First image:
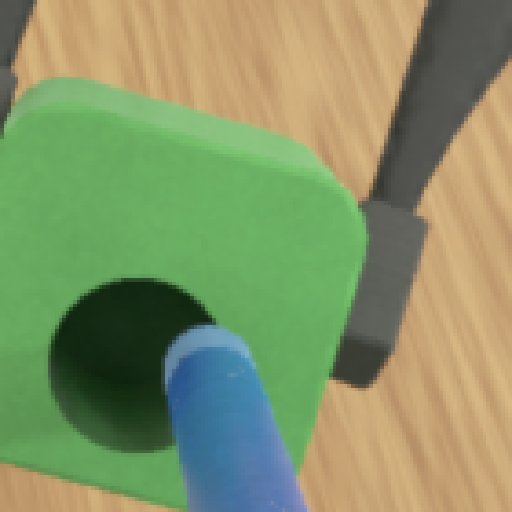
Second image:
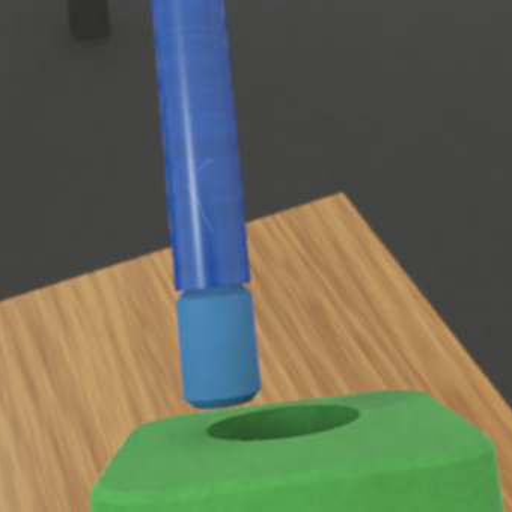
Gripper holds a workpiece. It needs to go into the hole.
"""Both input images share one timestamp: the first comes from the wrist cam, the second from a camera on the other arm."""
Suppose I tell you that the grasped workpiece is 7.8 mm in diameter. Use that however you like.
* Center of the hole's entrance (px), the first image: [137, 366]
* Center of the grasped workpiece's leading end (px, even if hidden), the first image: [208, 368]
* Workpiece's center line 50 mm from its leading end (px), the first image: [243, 498]
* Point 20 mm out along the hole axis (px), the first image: [142, 408]
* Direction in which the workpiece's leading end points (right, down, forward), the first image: [-0.04, -0.21, 0.98]
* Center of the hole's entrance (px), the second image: [283, 421]
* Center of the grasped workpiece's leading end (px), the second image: [223, 403]
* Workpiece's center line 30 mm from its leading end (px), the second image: [197, 109]
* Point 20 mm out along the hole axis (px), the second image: [264, 224]
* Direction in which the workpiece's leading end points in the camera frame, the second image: [0.11, 0.98, -0.19]
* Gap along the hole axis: 3 mm
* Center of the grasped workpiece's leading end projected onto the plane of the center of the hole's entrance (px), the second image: [225, 432]
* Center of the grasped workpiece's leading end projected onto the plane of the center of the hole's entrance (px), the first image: [206, 363]

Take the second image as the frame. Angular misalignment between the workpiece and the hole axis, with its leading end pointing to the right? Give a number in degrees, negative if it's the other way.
0

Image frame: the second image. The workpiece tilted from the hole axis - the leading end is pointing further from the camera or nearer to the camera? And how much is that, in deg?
0°

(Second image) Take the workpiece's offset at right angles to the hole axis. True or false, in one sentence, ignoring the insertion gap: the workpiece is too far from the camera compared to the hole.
False, it is not too far from the camera.

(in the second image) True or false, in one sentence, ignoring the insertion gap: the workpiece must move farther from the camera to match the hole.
True, it must move farther from the camera.

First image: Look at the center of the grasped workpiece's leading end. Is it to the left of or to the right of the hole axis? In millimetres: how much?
Right, 6 mm

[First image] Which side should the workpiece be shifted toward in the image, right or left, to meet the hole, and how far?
Left, 6 mm
